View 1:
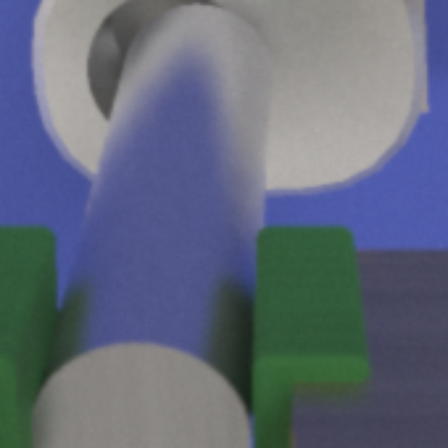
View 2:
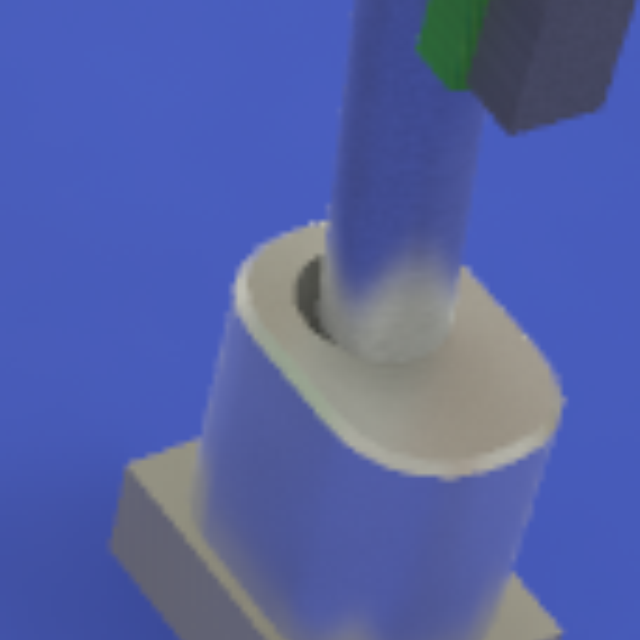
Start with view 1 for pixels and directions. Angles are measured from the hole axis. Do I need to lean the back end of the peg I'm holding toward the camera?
Yes.
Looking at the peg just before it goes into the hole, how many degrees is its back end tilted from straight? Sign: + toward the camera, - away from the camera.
-6°
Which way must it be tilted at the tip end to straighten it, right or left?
right
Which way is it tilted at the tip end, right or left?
left
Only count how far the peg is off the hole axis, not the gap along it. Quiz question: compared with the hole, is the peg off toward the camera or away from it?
Toward it
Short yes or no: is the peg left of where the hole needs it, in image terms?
No
